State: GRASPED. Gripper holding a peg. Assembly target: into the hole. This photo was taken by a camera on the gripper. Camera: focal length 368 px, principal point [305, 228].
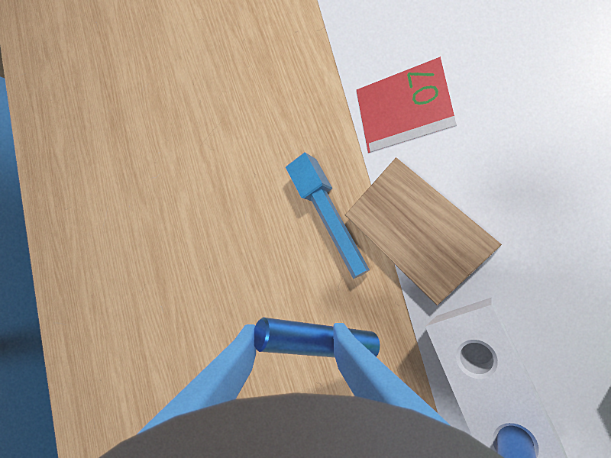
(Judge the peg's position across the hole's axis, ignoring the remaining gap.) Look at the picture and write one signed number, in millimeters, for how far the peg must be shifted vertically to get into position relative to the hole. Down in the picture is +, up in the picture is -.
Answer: +3.0 mm
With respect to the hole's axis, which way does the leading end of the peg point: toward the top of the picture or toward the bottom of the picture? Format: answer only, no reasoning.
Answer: Down
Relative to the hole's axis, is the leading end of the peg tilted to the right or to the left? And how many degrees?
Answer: Right, 31°
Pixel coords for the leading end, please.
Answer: [371, 345]
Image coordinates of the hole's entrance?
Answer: [476, 359]
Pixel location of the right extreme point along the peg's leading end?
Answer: [379, 346]
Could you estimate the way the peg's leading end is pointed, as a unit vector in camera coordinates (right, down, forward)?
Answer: [0.84, 0.24, 0.50]
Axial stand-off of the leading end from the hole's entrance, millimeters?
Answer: Can't tell exactly when looking along the axis: roughly 0 to 12 mm. A look from the side would settle it.
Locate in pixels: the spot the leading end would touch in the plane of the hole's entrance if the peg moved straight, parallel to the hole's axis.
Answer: [376, 342]
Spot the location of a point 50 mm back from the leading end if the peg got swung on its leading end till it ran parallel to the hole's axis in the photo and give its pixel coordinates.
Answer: [330, 373]
